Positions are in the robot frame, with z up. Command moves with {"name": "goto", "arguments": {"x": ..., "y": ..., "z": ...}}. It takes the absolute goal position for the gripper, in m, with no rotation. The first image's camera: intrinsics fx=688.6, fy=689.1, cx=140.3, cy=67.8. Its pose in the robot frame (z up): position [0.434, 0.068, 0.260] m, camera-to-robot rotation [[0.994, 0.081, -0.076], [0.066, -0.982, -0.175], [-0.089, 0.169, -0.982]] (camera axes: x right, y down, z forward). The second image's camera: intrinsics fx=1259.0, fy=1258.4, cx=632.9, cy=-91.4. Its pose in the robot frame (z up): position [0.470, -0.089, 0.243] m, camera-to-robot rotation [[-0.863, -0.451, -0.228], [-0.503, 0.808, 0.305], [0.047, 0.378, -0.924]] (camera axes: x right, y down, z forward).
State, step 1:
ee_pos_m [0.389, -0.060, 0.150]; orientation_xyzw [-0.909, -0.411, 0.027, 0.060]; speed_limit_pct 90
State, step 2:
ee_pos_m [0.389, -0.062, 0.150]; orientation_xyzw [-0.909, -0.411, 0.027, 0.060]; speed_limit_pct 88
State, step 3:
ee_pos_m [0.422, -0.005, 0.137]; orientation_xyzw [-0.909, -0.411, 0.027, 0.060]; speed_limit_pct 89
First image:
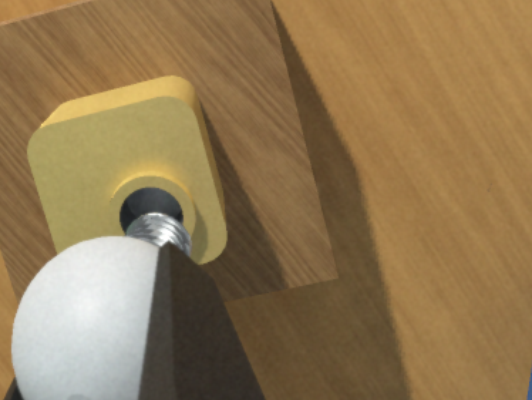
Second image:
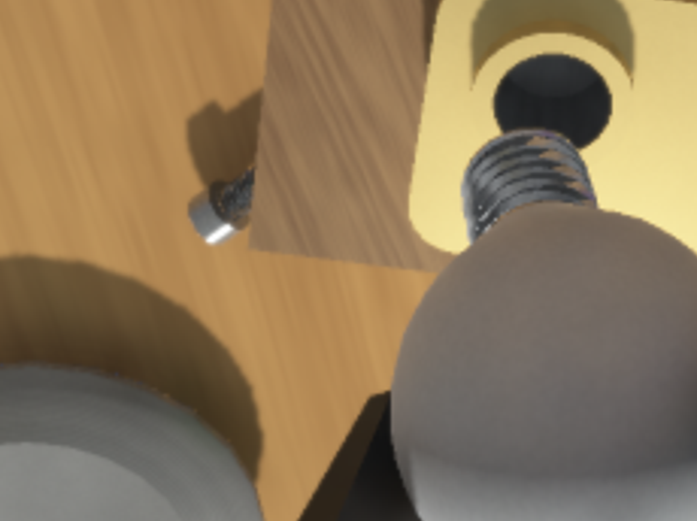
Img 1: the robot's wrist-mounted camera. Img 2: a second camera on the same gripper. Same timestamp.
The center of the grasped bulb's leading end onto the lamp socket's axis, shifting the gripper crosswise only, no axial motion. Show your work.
Now at [0.422, -0.005, 0.137]
Move by [-0.003, -0.001, 0.000]
x: 0.422 - 0.003 = 0.419
y: -0.005 - 0.001 = -0.006
z: 0.137 + 0.000 = 0.137
So: {"name": "goto", "arguments": {"x": 0.419, "y": -0.006, "z": 0.137}}

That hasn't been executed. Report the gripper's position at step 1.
[0.389, -0.060, 0.150]

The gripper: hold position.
{"name": "goto", "arguments": {"x": 0.422, "y": -0.005, "z": 0.137}}
